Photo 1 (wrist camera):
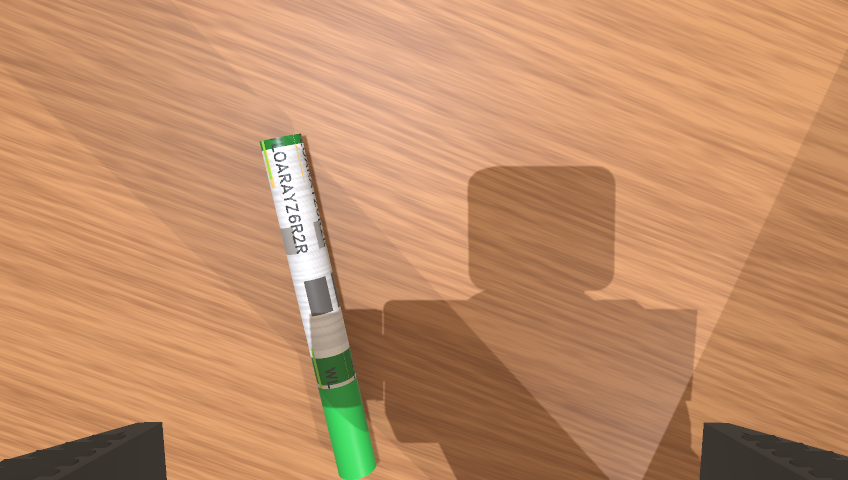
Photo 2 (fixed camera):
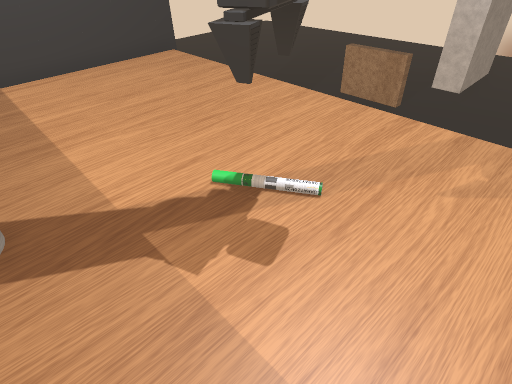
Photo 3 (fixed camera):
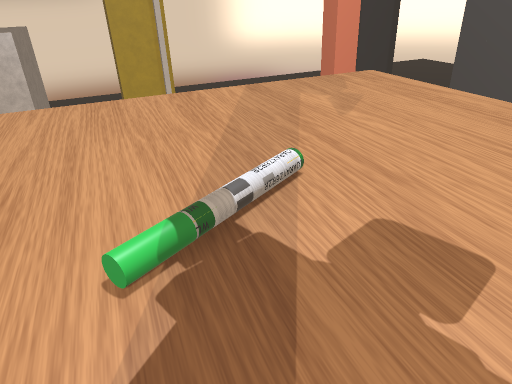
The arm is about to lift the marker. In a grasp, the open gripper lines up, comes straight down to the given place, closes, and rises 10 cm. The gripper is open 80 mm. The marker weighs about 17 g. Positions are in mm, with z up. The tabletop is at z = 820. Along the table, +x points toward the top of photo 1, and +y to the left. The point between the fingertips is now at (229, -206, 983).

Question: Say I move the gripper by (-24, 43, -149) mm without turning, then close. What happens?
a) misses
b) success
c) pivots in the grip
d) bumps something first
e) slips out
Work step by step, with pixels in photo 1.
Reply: Open fingertips: (220, 318) and (424, 318)
Their height above the table: 14 mm
Way in: clear.
The fingers overlap it by 2 mm from their tips.
They meet a corner or a slope.
That's too steep for friction to hold.
Answer: e

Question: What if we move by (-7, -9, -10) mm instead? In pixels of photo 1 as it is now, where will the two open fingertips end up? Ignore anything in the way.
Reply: (245, 465) and (725, 465)

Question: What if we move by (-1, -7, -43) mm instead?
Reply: (281, 359) and (649, 359)

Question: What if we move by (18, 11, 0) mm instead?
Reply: (83, 342) and (635, 342)
